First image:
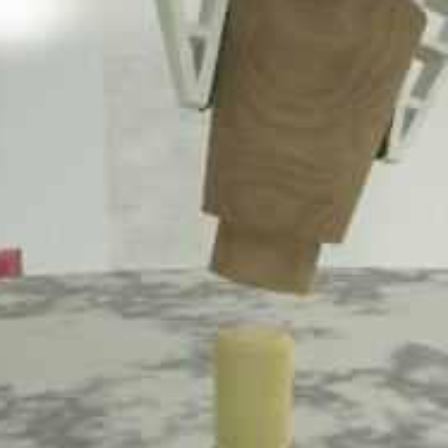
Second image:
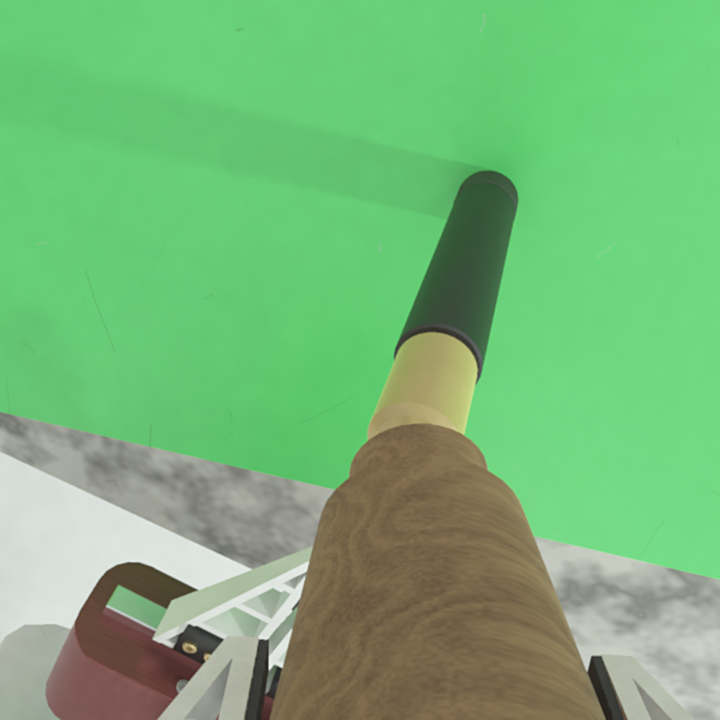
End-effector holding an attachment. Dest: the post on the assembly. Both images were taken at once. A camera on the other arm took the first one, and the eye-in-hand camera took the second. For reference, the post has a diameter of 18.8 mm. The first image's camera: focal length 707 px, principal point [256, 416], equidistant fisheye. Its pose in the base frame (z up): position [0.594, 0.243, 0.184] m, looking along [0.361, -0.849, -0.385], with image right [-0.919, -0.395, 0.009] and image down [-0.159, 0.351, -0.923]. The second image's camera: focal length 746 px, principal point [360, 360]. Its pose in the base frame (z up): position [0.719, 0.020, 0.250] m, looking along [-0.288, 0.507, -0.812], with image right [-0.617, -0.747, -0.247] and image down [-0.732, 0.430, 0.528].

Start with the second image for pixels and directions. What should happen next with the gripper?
Swing the attachment's back end 13.3° left, pivoting on its leading end. Shift the attachment 3 mm left and 4 mm to the far side. Then slide it straight on.
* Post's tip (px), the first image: [252, 333]
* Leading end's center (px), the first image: [258, 280]
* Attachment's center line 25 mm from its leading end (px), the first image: [283, 178]
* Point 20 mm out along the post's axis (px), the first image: [253, 249]
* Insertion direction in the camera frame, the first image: [-0.01, 0.92, 0.39]
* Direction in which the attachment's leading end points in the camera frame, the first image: [-0.23, 0.92, 0.31]
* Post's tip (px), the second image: [411, 447]
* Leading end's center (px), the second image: [418, 475]
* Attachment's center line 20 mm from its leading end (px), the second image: [423, 564]
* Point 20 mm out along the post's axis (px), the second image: [389, 518]
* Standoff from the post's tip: 12 mm
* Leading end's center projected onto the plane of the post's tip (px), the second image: [429, 435]
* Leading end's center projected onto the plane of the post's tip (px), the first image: [258, 328]
